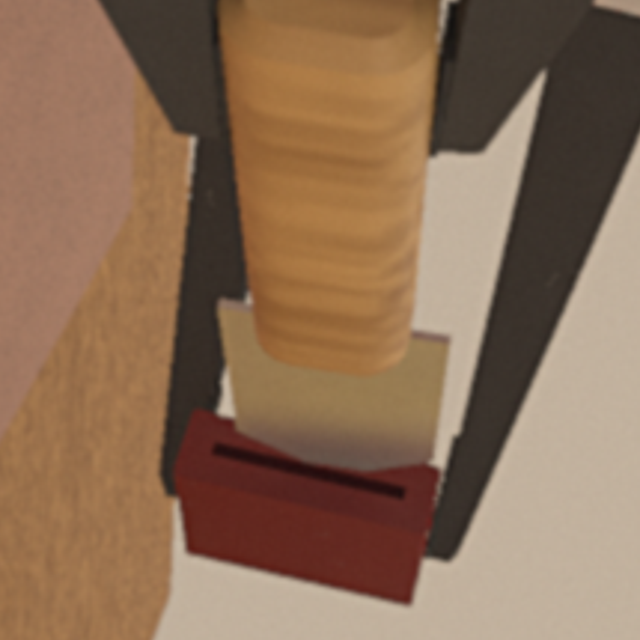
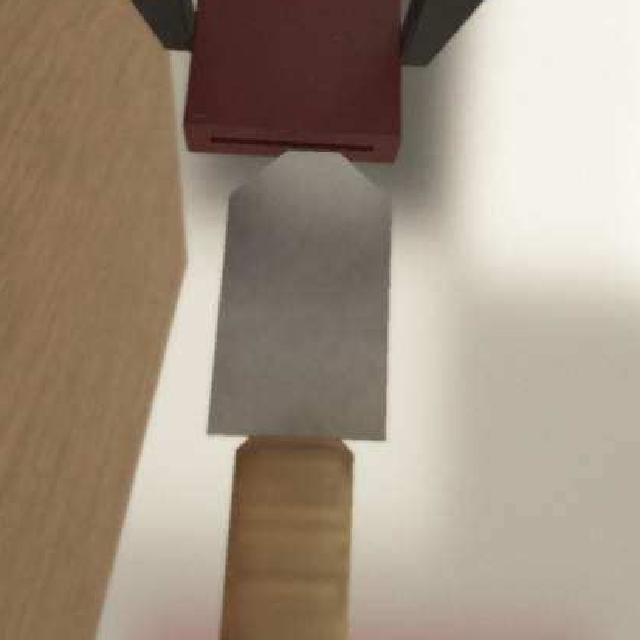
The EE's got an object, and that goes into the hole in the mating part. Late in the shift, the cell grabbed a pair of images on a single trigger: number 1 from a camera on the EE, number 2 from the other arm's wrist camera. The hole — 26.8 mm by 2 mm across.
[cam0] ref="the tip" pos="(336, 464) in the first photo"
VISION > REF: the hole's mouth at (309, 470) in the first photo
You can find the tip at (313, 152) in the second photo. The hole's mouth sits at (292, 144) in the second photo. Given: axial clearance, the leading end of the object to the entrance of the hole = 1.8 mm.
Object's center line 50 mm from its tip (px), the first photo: (334, 299)
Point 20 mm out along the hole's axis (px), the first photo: (311, 405)
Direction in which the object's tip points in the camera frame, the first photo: [-0.07, 0.39, 0.92]
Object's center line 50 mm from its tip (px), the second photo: (294, 479)
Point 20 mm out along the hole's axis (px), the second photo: (286, 260)
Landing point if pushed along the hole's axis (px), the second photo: (314, 142)
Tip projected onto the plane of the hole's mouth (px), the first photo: (335, 469)
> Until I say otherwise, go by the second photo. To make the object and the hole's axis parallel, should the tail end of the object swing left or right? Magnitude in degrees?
Right, 1°
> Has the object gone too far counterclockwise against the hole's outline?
Yes
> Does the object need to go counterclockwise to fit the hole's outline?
No
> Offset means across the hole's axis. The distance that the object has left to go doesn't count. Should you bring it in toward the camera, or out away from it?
Out away from it
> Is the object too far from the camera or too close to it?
Too close to the camera, by 1.1 mm.
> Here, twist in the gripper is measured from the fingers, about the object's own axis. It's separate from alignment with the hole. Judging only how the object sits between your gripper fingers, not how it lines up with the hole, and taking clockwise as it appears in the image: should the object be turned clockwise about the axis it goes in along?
No
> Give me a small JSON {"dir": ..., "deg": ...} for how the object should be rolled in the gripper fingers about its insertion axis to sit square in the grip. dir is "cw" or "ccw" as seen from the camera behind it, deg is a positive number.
{"dir": "ccw", "deg": 7}
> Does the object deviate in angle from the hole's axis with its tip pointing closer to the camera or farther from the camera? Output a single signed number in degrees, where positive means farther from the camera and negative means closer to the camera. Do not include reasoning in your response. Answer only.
-4
